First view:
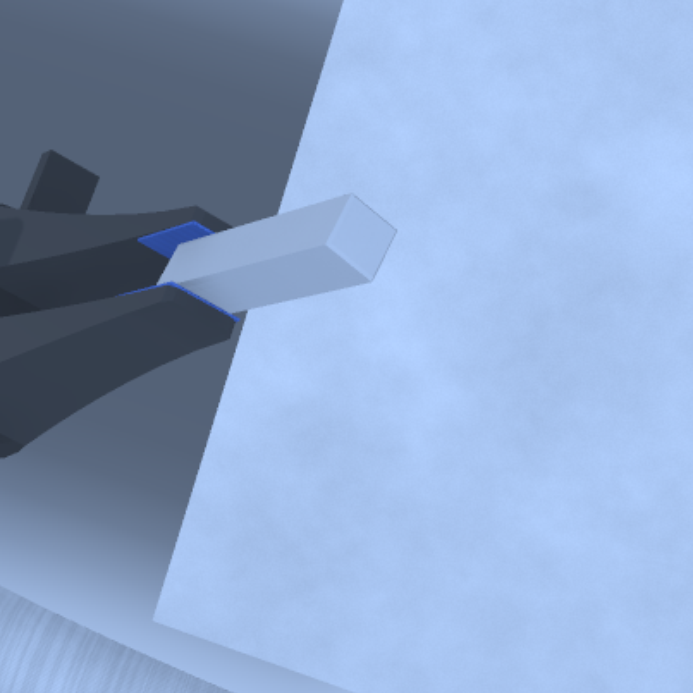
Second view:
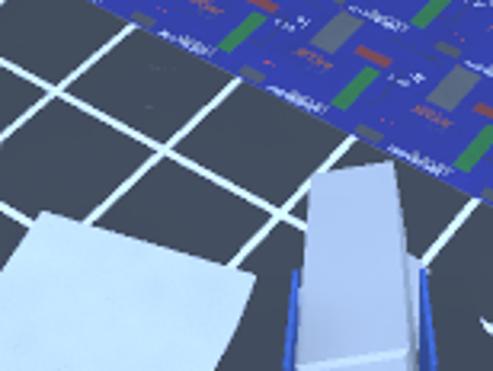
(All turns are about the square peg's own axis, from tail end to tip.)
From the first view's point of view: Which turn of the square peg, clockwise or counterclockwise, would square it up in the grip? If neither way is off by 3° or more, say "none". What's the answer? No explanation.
counterclockwise
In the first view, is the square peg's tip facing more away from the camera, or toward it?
toward
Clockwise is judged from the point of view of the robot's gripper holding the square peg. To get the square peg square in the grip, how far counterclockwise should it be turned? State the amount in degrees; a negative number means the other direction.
-8.8
